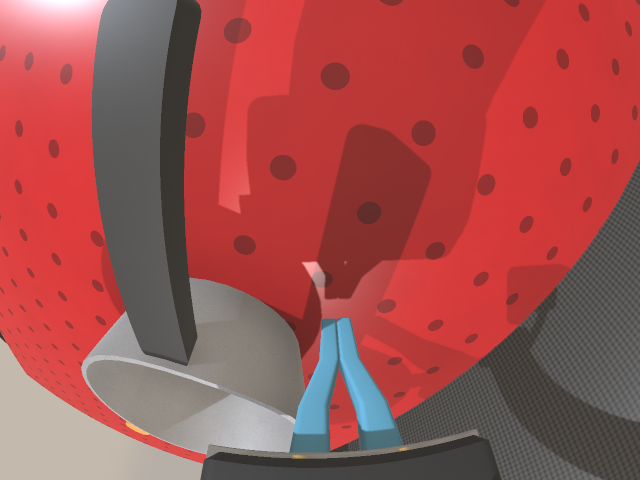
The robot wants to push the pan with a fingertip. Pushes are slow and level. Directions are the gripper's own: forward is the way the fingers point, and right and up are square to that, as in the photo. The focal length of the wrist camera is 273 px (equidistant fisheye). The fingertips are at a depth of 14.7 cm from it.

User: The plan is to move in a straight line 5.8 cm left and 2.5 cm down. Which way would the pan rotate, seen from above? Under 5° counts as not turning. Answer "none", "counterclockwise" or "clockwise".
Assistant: none

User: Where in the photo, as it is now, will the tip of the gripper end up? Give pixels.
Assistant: (242, 350)

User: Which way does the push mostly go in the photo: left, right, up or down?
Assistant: left

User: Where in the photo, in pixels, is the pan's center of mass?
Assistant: (203, 368)

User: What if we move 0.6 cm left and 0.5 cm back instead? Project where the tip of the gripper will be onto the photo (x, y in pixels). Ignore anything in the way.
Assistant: (326, 332)

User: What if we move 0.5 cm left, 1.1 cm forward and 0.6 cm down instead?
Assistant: (327, 318)
